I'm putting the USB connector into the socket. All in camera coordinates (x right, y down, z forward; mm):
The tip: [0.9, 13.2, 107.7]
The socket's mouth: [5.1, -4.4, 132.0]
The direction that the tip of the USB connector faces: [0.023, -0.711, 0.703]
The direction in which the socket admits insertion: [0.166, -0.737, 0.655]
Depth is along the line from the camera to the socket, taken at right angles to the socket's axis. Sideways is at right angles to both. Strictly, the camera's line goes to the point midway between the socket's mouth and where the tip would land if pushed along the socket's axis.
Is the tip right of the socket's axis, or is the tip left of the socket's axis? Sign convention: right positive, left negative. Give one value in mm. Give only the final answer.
0.1
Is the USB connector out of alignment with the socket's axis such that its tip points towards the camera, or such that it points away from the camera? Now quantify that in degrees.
away, 4°
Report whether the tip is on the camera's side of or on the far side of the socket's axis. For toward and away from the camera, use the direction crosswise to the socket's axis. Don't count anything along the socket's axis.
camera's side
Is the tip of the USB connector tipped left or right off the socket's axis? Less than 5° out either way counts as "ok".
left
